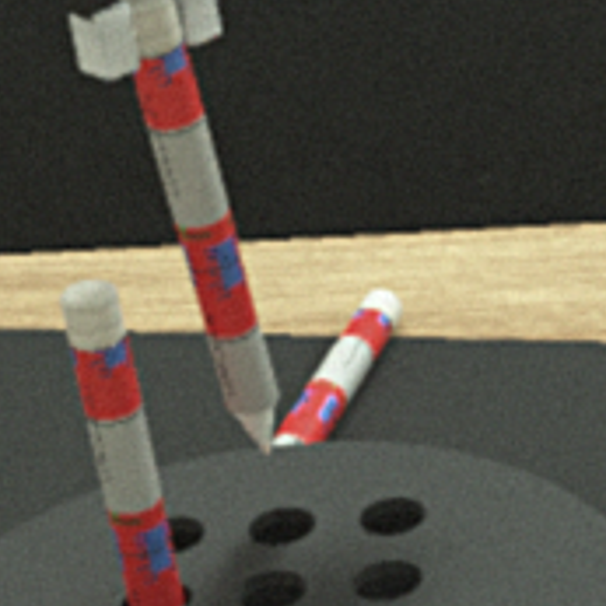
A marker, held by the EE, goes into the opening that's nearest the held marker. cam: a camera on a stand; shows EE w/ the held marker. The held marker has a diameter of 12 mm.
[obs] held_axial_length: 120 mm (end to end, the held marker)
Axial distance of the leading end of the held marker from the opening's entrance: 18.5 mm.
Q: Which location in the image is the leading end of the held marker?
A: [267, 452]

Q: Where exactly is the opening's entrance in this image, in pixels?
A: [281, 526]

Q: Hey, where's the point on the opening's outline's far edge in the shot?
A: [278, 508]

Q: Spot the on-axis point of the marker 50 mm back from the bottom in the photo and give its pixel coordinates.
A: [218, 275]

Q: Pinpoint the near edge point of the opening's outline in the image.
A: [285, 544]

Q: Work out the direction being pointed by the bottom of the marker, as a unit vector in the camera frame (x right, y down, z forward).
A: [0.10, 0.81, 0.57]

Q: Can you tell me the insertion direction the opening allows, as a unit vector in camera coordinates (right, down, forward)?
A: [0.05, 0.85, 0.52]

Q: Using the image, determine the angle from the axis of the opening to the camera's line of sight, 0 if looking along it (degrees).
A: 57°

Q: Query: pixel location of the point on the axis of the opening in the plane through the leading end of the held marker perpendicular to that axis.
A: [269, 461]

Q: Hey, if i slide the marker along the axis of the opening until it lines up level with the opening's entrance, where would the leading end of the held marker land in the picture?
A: [279, 517]

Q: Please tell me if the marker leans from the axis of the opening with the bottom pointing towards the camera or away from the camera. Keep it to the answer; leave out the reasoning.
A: away

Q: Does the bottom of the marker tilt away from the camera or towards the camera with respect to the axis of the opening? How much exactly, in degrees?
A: away, 3°

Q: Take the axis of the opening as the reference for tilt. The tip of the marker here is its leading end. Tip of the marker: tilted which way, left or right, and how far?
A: 4° to the right

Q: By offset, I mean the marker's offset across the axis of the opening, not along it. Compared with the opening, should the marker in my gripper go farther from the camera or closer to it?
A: It should go closer to the camera.

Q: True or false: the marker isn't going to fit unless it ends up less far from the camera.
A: True
